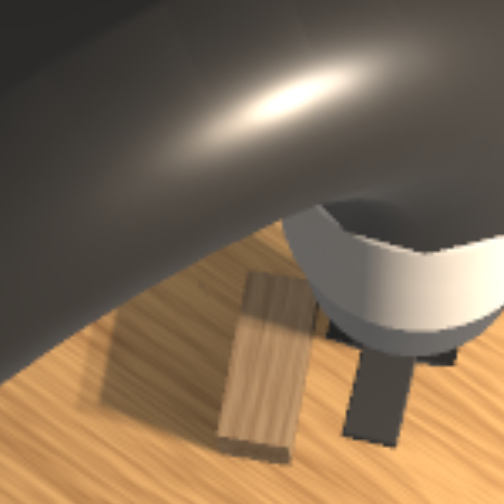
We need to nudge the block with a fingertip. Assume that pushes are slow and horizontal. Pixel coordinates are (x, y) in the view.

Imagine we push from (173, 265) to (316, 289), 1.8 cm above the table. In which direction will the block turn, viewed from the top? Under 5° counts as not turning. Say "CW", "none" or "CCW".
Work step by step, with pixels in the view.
In the view, it goes mostly right.
The center of mass is at (269, 368).
The push's line passes above the center of mass.
Pushing right, above the center of mass, turns it clockwise.
Answer: CW
